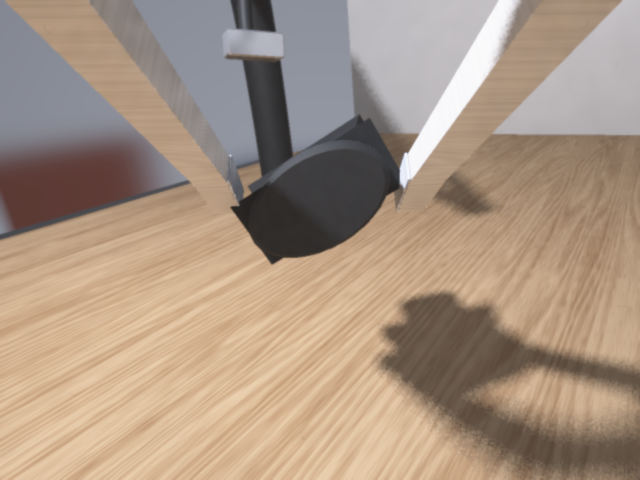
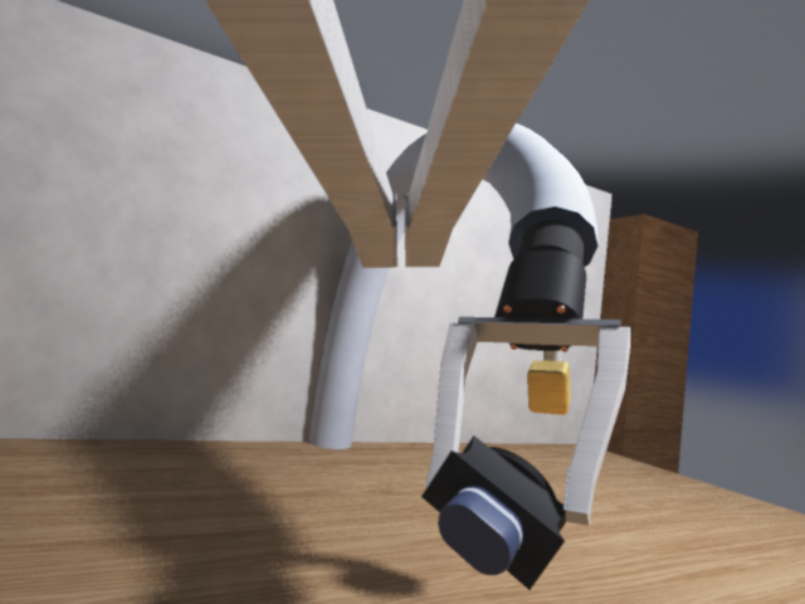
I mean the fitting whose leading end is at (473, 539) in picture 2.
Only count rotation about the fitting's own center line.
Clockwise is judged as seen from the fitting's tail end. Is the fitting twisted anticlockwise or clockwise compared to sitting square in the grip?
Anticlockwise

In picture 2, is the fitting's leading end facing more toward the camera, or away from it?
Toward
